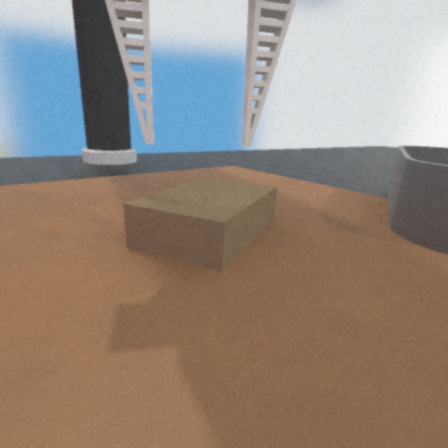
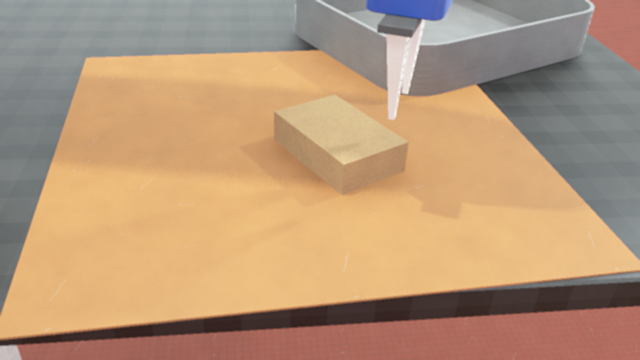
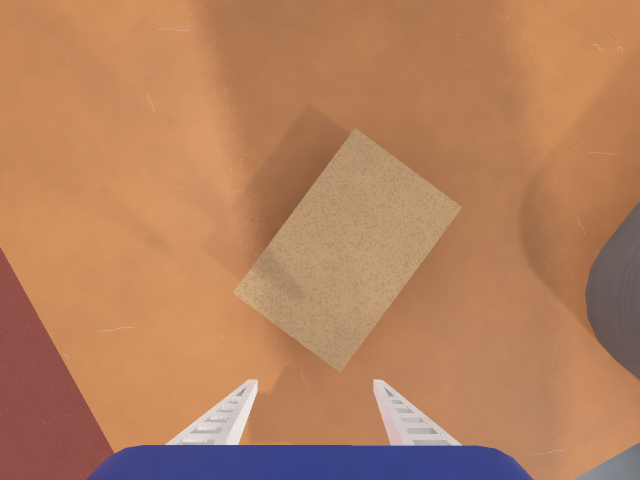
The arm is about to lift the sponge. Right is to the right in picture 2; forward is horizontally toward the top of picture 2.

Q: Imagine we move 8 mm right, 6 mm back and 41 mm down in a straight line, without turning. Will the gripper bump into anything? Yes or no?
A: No
